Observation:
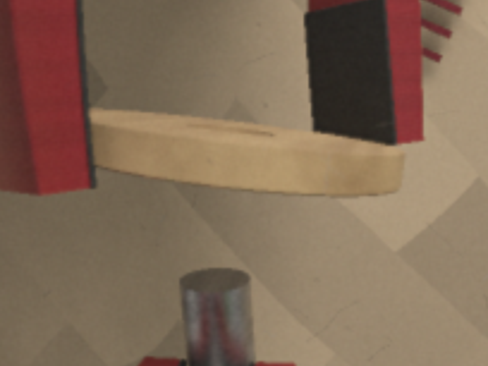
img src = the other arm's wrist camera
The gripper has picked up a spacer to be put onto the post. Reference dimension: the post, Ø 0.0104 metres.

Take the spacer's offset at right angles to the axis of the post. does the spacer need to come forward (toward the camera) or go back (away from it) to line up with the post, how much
back, 3.5 mm

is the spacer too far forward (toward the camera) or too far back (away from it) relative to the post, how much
too far forward, 3.5 mm

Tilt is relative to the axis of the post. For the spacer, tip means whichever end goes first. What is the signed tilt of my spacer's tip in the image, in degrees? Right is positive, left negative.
-9°

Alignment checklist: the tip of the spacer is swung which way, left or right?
left

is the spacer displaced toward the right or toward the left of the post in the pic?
toward the right

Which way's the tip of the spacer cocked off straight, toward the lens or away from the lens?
Toward
